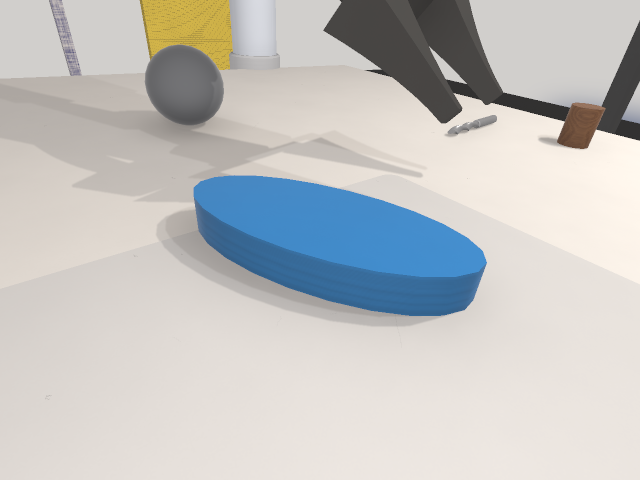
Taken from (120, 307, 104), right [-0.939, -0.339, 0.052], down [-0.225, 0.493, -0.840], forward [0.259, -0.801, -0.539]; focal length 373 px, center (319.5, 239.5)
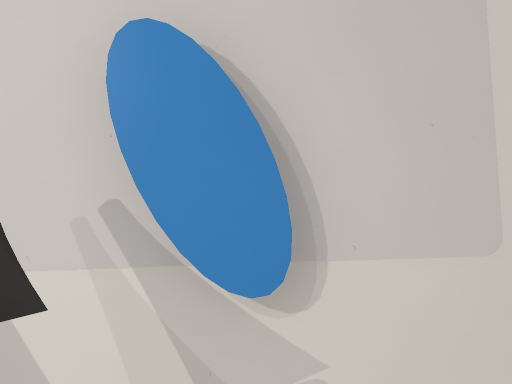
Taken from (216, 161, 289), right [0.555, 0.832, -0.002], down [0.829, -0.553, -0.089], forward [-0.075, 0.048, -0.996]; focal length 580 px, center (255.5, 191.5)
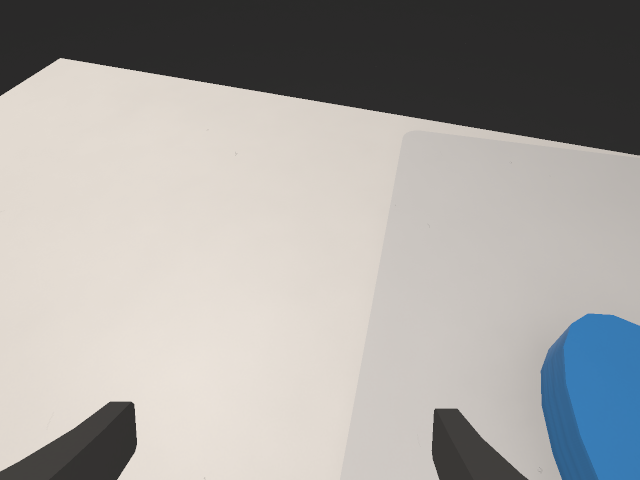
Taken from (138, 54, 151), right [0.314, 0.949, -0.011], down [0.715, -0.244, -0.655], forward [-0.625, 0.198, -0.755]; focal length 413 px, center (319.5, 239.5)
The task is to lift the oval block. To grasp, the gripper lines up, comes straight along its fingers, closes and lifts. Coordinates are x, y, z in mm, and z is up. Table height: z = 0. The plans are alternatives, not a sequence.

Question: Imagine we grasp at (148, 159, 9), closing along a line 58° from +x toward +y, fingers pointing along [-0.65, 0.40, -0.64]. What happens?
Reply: A finger hits the oval block on the way in.

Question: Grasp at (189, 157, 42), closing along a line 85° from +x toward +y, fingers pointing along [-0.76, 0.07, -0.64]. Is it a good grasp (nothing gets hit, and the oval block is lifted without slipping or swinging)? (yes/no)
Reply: no
